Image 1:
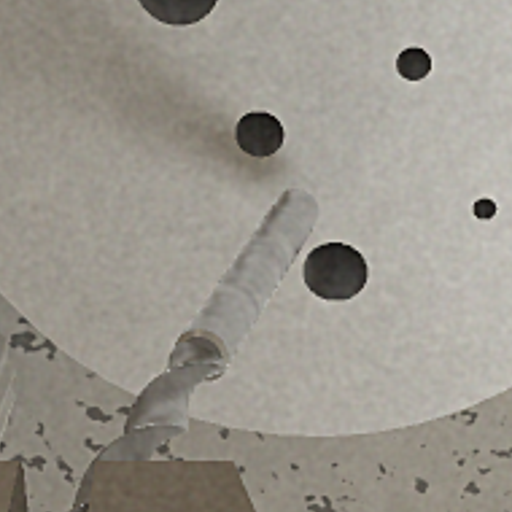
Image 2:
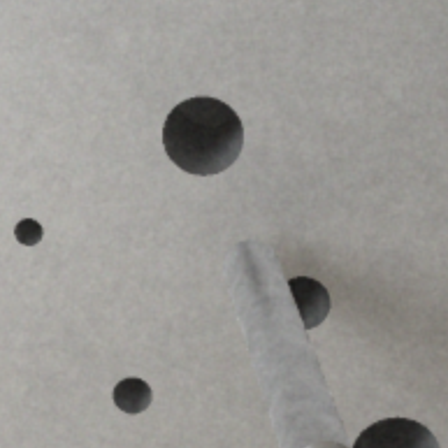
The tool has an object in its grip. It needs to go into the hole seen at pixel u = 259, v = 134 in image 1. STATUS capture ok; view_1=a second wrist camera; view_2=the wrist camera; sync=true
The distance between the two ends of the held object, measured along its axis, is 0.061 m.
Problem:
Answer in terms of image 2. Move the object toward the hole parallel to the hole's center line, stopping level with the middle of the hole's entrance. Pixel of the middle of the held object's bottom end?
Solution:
[250, 245]
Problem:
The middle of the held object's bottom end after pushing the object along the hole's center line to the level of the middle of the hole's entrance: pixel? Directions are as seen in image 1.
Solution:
[301, 185]
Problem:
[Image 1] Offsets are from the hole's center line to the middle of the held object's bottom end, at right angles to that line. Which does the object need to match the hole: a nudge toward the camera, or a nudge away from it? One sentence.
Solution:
It needs a nudge toward the camera.
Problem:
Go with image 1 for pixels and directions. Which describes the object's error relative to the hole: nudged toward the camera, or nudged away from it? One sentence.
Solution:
It's nudged away from the camera.
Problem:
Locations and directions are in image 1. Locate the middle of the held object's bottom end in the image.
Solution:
[297, 210]
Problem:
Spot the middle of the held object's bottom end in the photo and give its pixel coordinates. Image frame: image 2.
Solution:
[249, 263]
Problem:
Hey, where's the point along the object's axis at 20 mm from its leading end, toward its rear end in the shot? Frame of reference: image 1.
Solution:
[230, 311]
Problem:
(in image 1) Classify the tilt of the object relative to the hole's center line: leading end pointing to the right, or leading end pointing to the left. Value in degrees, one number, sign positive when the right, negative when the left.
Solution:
9.0
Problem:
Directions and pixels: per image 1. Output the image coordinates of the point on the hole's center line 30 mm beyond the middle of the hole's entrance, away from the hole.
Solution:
[212, 338]
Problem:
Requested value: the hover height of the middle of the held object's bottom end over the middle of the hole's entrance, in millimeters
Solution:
4.1
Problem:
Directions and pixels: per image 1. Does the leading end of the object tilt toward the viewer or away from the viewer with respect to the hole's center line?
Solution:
Away
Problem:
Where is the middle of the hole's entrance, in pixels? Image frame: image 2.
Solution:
[302, 303]
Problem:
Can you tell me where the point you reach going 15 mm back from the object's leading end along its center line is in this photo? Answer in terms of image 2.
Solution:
[286, 367]
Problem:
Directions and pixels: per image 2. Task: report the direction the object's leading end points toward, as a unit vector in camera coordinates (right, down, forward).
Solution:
[-0.24, -0.38, 0.89]
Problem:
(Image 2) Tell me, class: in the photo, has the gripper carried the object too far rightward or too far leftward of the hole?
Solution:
It has carried it too far leftward.
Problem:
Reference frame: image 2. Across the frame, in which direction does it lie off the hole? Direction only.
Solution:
left
